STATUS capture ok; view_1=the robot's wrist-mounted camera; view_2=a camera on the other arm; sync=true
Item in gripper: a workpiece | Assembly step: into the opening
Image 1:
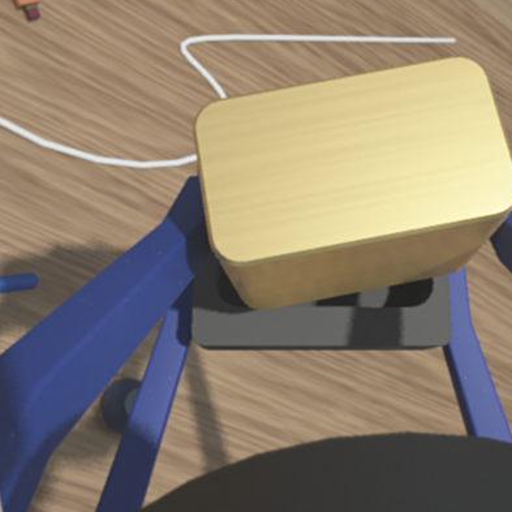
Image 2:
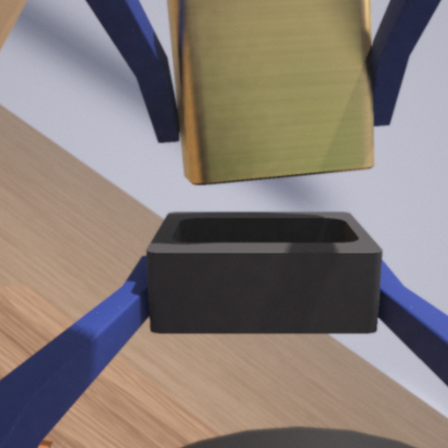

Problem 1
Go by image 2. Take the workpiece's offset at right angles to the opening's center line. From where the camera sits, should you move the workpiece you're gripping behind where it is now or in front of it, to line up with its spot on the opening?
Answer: In front
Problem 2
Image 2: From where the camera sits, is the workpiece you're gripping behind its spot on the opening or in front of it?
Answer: Behind
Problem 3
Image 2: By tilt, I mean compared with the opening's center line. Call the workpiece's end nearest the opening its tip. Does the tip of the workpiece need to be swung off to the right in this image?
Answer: No.
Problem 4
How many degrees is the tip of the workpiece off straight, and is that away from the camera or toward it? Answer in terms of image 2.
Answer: 2.4°, toward the camera
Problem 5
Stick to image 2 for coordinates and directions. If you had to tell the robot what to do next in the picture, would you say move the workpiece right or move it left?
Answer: I'd say move it left.
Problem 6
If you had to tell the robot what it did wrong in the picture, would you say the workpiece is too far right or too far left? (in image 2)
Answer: I'd say it's too far right.
